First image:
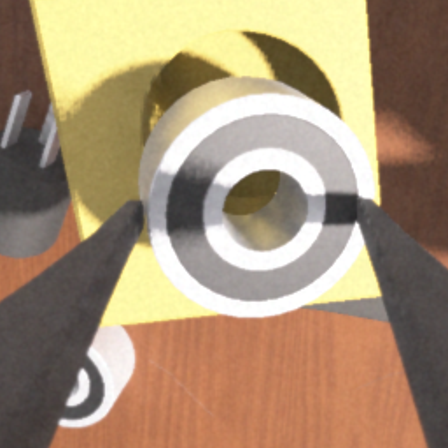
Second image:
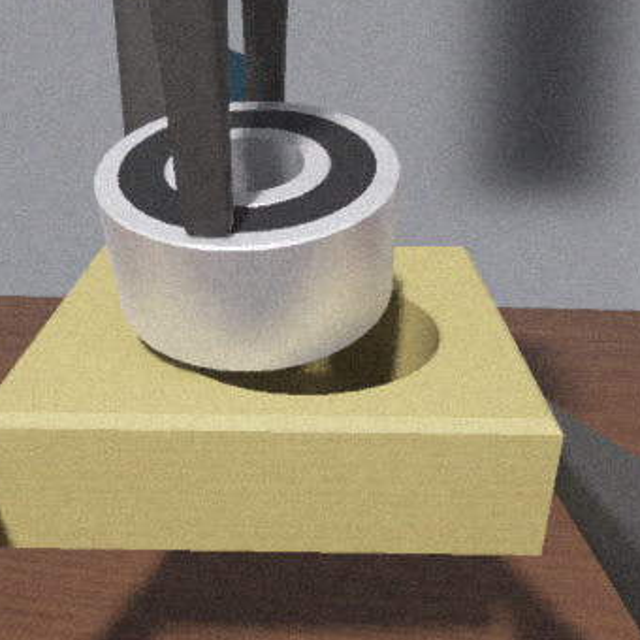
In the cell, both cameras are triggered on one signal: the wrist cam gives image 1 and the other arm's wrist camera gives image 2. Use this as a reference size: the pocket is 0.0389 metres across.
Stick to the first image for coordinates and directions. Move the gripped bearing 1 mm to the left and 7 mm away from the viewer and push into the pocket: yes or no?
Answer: No. That move goes the wrong way. Tilt the gripped bearing's back end 14° to the left and 2° away from the viewer, pivoting on its leading end. Shift the gripped bearing 1 mm to the left and 7 mm toward the viewer. Then guide it straight in.
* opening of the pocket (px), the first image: [242, 133]
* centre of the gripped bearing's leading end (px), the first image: [242, 178]
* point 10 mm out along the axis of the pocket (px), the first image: [240, 147]
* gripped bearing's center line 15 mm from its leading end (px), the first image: [261, 205]
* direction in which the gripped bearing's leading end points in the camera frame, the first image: [-0.27, -0.29, 0.92]
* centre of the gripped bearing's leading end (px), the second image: [256, 278]
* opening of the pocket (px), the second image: [304, 324]
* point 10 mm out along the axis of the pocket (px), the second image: [305, 260]
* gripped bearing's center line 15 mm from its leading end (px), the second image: [249, 184]
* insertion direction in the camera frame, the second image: [0.00, 0.89, 0.45]
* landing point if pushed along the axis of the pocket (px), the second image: [257, 322]
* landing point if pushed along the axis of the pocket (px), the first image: [243, 167]
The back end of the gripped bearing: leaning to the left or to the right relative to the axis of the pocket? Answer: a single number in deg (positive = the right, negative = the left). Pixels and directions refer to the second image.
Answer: -2
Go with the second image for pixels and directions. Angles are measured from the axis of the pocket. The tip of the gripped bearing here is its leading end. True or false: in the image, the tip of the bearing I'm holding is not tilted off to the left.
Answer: True
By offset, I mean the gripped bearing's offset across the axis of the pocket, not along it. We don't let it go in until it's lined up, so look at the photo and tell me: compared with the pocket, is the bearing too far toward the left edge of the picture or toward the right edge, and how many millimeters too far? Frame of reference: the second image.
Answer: Toward the left edge, 7 mm
